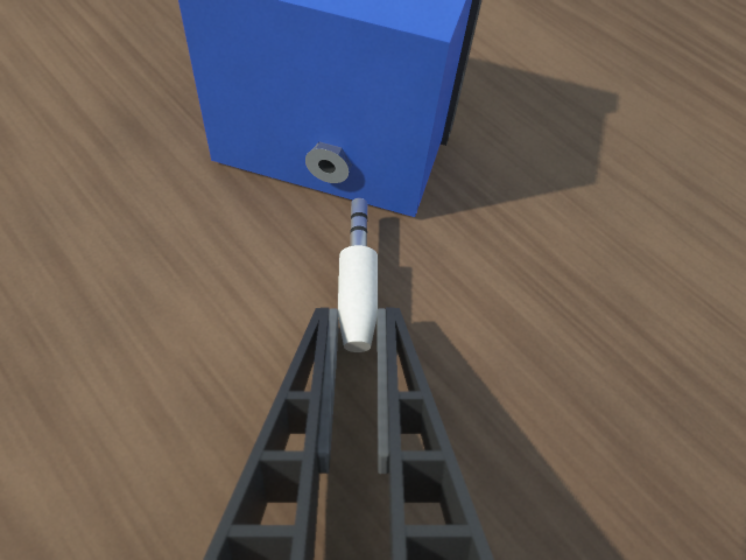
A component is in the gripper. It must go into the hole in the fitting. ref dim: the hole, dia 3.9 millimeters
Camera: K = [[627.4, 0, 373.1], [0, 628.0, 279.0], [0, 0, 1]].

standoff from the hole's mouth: 3 mm
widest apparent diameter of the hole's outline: 18 px
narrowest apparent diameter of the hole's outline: 12 px
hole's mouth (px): (326, 166)
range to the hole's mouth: 13.6 cm

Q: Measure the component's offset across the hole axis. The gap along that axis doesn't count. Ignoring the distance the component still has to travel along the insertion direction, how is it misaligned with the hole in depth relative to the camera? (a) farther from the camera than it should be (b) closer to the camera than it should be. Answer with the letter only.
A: a

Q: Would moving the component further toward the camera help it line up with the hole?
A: Yes

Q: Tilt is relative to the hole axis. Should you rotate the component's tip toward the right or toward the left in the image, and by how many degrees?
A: Toward the right, 17°

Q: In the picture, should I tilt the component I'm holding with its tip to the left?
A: No

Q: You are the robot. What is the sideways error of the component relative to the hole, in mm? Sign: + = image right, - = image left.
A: +9 mm

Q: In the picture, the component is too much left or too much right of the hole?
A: Too much right
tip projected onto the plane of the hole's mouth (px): (363, 191)
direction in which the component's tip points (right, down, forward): [0.00, -0.86, 0.51]
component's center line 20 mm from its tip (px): (358, 281)
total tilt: 17 degrees
